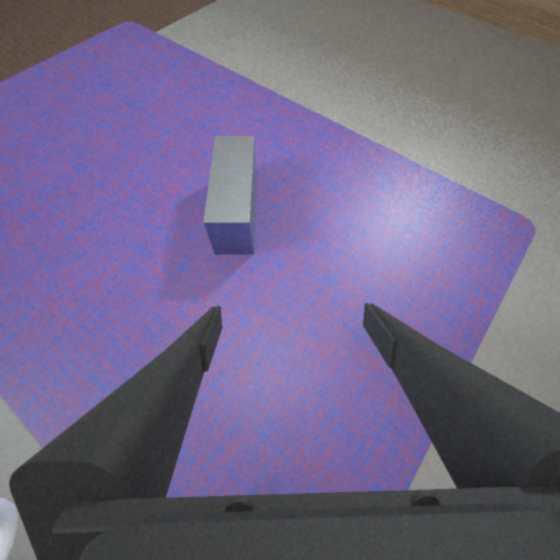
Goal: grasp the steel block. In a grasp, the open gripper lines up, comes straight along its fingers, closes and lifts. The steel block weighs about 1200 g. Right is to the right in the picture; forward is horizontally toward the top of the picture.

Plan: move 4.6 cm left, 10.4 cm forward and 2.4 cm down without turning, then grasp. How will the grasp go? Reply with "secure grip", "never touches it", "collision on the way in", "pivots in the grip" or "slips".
slips
